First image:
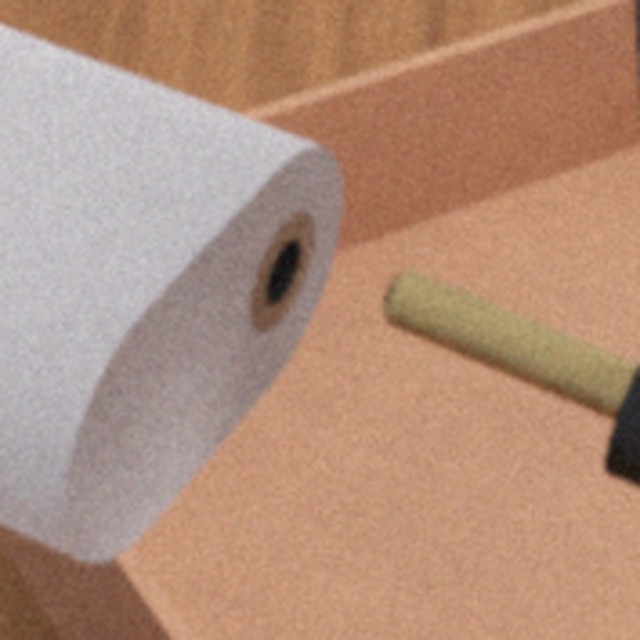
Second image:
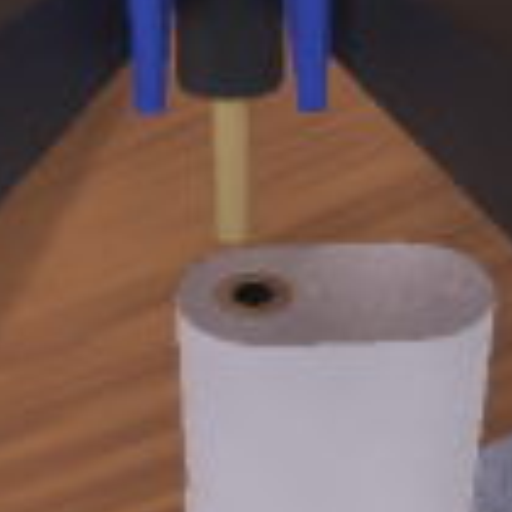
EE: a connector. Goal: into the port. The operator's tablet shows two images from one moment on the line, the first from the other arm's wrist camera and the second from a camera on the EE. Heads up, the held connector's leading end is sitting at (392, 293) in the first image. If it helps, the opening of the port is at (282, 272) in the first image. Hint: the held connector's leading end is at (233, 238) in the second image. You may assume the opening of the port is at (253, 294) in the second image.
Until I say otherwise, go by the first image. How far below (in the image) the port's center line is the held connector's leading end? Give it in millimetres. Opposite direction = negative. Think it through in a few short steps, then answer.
Leading end at (392, 293), port at (282, 272)
Gap along the axis ≈ 7.2 mm
Pushed straight in, it lands at (297, 255)
Its miss has a component of 20.7 px toward the top of the picture
Scale that way ≈ 15.03 px/mm
Offset = 20.7 / 15.03 = 1.4 mm
Answer: -1.4
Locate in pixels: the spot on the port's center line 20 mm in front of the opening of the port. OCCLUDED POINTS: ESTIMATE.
(554, 381)
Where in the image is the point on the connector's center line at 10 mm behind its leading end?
(528, 350)
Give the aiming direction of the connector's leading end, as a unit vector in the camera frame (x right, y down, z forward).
[-0.86, -0.40, 0.33]
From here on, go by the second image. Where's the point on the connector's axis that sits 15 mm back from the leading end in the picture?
(231, 107)
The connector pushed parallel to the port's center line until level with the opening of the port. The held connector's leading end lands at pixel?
(234, 294)
